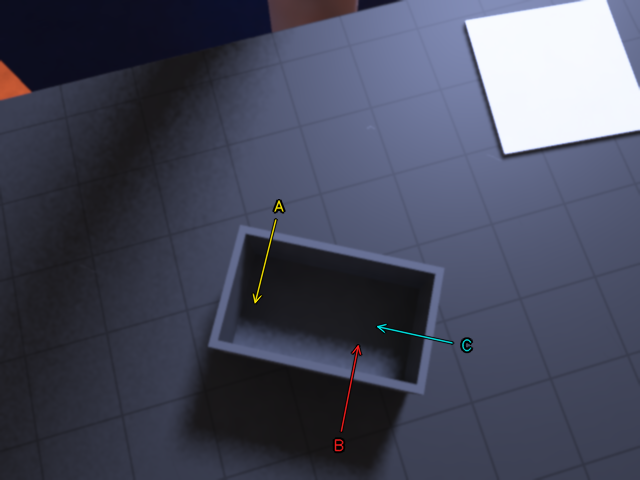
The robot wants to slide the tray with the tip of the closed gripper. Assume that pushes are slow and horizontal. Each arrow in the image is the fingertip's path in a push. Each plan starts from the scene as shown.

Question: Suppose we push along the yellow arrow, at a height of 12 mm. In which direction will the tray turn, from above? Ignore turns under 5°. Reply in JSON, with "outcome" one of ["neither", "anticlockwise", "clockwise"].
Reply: {"outcome": "anticlockwise"}

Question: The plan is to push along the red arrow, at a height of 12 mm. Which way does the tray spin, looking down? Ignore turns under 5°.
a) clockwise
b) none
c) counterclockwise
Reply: c
